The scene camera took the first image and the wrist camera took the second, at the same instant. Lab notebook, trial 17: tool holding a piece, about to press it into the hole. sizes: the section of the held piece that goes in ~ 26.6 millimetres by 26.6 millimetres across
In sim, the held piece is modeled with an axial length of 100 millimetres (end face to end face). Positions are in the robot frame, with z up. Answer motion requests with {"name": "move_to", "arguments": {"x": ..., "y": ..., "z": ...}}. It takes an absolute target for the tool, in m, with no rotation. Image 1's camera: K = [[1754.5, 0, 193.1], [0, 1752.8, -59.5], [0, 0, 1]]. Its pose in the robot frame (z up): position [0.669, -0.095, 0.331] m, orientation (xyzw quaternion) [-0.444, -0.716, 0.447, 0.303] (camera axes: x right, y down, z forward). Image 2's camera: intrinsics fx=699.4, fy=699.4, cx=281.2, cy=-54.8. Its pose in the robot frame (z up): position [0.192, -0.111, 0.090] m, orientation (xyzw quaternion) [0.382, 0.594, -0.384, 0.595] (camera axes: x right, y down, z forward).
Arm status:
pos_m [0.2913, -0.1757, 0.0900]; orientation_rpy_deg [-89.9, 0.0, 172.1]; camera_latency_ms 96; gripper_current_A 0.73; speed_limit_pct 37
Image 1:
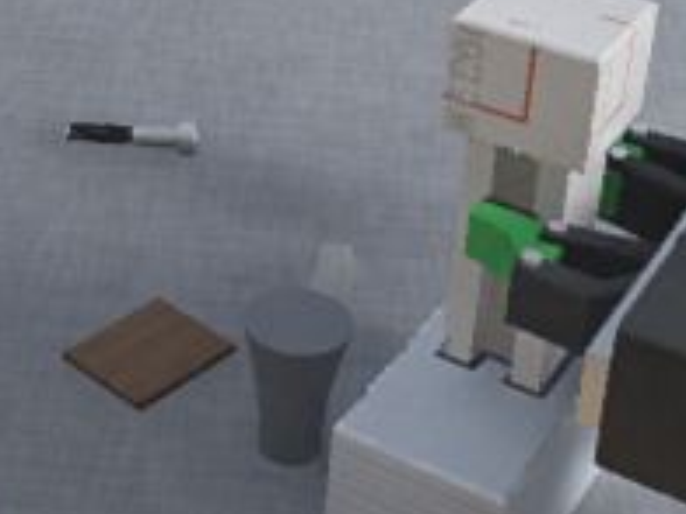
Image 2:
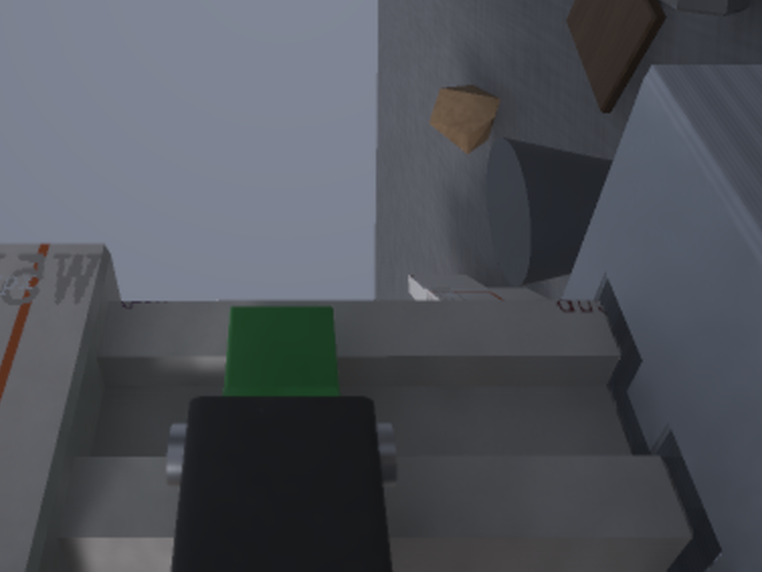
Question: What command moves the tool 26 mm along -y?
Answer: {"name": "move_to", "arguments": {"x": 0.2913, "y": -0.2017, "z": 0.0900}}
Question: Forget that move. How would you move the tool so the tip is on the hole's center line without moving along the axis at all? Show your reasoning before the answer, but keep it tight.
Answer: Now at [0.2913, -0.1757, 0.0900]
Move by [-0.0010, 0.0002, 0.0000]
x: 0.2913 - 0.0010 = 0.2903
y: -0.1757 + 0.0002 = -0.1755
z: 0.0900 + 0.0000 = 0.0900
Answer: {"name": "move_to", "arguments": {"x": 0.2903, "y": -0.1755, "z": 0.0900}}
